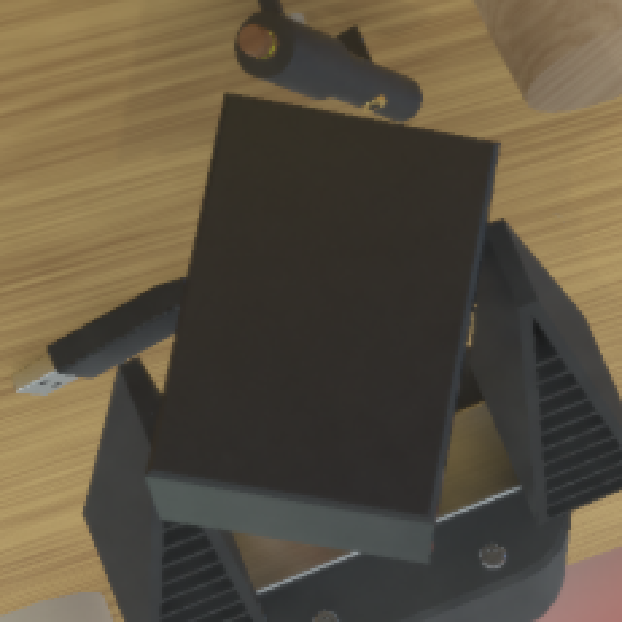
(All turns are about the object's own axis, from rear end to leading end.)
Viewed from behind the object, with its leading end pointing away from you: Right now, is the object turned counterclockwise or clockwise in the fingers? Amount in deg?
Counterclockwise, 32 degrees
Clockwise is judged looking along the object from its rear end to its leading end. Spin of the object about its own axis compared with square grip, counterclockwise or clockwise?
Counterclockwise
